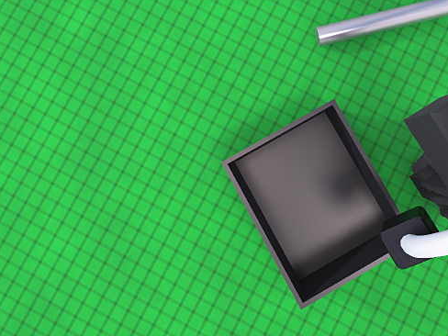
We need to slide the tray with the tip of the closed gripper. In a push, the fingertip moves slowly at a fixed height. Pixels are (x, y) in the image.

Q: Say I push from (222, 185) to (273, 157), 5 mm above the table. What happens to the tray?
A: It slides, and turns clockwise by about 20° (seen from above).
